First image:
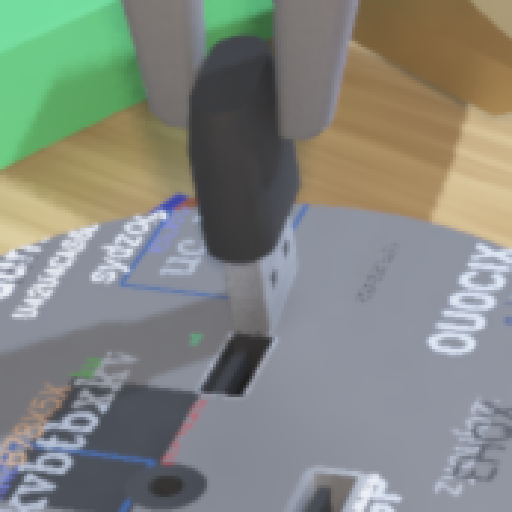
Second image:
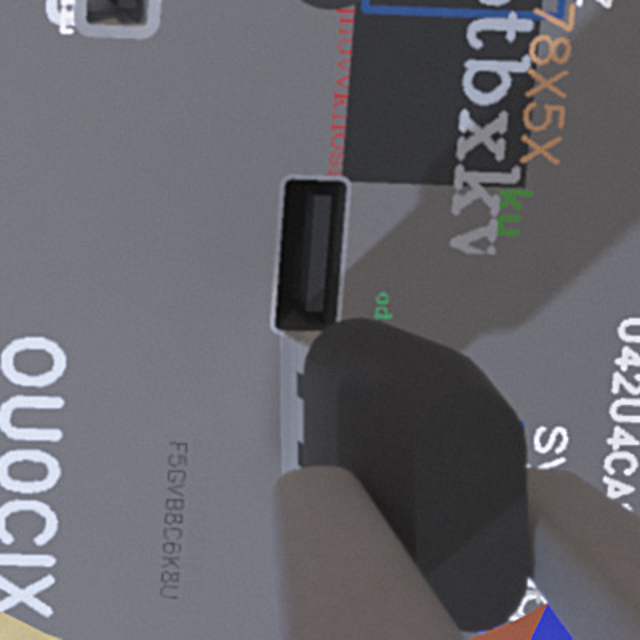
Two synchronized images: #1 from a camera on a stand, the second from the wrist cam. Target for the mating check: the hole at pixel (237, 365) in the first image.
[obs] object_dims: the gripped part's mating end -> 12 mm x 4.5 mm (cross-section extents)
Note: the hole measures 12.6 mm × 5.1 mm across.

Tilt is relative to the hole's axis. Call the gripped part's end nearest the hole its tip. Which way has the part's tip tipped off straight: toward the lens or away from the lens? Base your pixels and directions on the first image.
Away from the lens, by 9°.
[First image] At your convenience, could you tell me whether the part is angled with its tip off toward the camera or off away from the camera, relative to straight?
Away
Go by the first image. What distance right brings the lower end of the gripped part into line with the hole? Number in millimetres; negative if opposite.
-3.7
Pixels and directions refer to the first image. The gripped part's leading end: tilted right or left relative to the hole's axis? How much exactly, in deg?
5° right
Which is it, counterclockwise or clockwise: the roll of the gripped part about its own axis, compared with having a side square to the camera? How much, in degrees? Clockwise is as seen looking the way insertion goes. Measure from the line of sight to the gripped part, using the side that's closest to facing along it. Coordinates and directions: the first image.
21° clockwise
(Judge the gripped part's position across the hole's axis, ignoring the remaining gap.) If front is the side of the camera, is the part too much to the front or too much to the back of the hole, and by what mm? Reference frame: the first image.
Too much to the back, 11.5 mm.
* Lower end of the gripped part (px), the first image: (266, 299)
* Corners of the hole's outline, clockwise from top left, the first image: (233, 333), (276, 338), (241, 398), (197, 392)
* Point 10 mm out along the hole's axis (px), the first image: (232, 287)
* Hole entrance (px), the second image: (310, 255)
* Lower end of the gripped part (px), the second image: (307, 405)
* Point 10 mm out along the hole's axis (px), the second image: (347, 291)
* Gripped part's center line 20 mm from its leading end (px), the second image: (398, 463)
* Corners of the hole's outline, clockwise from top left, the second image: (284, 178), (347, 180), (335, 332), (273, 330)
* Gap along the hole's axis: 1.2 mm
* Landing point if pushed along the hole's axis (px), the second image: (303, 400)
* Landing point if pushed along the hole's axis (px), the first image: (267, 308)
